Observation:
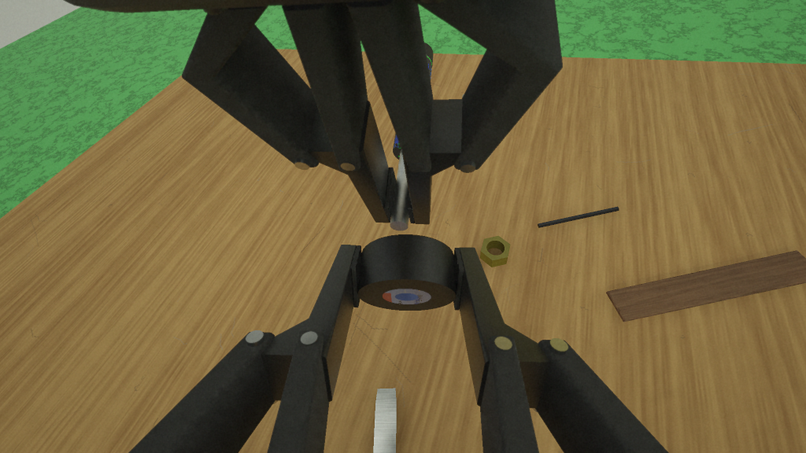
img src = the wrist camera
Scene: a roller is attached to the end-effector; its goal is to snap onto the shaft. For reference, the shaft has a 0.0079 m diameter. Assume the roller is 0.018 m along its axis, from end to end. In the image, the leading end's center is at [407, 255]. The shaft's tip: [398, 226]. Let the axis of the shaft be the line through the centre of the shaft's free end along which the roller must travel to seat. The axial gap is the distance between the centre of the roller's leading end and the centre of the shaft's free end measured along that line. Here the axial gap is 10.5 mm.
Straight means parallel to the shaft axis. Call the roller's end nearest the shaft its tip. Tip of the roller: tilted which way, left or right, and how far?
4.3° to the left
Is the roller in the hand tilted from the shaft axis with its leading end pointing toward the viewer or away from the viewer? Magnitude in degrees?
toward, 0.6°
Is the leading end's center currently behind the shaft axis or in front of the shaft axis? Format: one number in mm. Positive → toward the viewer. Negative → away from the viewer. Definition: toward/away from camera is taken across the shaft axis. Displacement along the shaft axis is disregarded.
-5.9
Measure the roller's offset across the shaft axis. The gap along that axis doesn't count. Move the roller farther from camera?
No
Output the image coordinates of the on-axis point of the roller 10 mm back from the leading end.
[407, 277]
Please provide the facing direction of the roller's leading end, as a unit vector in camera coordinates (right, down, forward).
[0.03, -0.86, 0.50]
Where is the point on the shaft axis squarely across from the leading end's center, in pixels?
[396, 247]
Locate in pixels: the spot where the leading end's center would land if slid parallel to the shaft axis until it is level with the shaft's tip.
[409, 234]
